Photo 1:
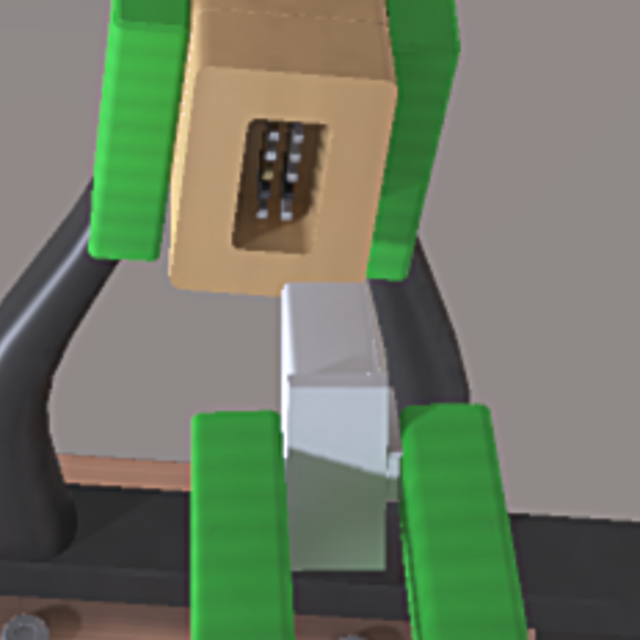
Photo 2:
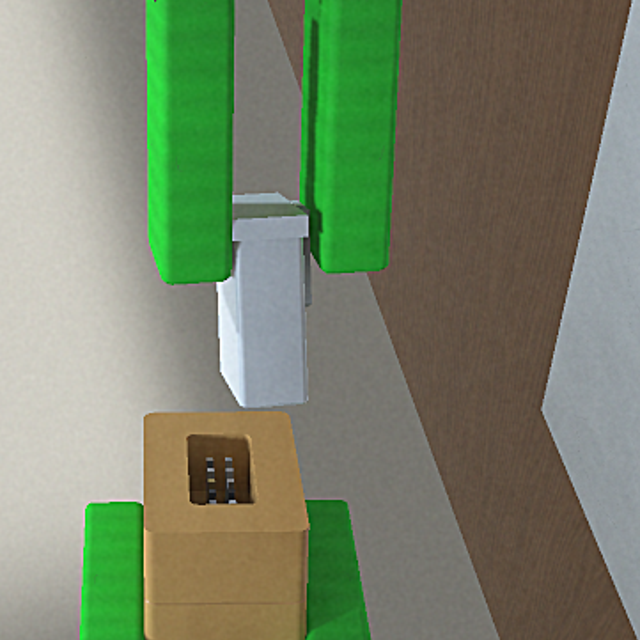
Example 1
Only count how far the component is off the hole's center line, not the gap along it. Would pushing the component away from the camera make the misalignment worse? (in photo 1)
Yes

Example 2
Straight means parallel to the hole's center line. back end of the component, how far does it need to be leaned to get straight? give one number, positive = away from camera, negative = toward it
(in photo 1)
+14°

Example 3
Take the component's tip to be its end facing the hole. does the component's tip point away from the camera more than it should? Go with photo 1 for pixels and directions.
yes

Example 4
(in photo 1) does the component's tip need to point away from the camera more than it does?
no

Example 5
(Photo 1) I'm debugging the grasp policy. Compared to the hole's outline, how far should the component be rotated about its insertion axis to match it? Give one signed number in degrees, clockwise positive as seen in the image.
6°

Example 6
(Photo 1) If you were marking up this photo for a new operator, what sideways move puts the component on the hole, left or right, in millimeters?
Left, 2.5 mm

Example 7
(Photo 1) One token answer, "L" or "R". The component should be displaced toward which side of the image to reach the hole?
L

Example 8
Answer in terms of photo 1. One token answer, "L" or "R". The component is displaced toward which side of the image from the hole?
R
